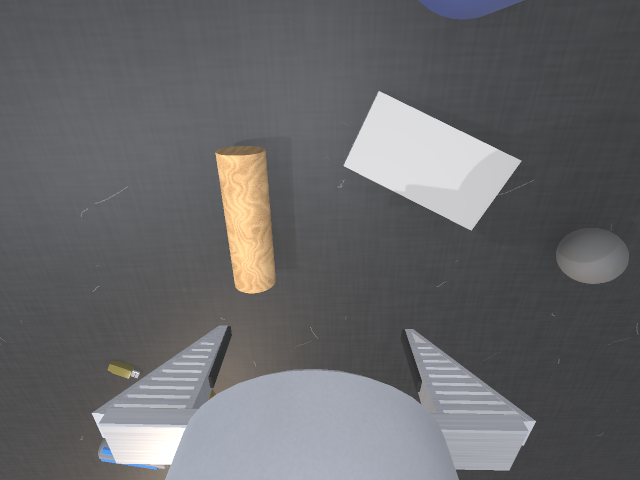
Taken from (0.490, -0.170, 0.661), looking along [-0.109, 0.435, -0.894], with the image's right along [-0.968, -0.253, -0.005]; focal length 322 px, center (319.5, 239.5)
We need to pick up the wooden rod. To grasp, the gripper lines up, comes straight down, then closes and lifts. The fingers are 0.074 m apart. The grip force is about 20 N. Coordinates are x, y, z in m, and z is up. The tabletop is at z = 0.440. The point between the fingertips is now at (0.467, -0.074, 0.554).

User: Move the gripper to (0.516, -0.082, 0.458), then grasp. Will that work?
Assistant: Yes.
